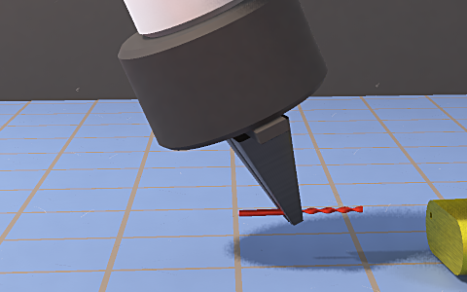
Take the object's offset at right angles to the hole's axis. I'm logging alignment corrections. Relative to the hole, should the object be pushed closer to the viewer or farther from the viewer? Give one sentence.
It should be pushed closer to the viewer.
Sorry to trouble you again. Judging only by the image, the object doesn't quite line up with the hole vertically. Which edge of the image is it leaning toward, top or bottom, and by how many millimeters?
Top, 4 mm
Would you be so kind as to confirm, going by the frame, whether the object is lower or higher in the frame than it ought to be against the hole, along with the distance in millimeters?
Higher, 4 mm
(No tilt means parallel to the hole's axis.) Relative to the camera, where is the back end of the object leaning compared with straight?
Away from the camera
